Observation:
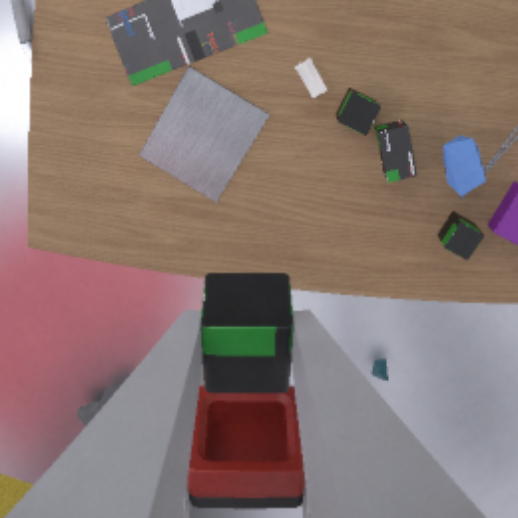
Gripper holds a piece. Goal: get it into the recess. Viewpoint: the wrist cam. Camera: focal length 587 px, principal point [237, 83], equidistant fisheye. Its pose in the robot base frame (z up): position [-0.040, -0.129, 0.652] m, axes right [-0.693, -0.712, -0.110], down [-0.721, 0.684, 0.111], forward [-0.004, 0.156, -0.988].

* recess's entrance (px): [246, 426]
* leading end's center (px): [246, 364]
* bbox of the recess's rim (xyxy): [203, 396, 289, 457]
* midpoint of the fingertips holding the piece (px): [247, 326]
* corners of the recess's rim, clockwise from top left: [208, 396], [285, 396], [289, 457], [203, 457]
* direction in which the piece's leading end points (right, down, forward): [0.01, 0.95, 0.32]
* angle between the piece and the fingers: 71.5°
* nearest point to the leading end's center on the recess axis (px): [246, 364]
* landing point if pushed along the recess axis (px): [246, 426]
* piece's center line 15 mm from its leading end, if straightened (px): [247, 324]
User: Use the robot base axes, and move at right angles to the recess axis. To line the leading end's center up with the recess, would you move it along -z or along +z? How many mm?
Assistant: 0.0 mm
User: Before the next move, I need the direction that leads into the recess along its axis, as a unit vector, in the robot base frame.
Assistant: [-0.69, 0.69, -0.21]
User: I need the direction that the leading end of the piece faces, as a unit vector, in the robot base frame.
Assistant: [-0.69, 0.69, -0.21]
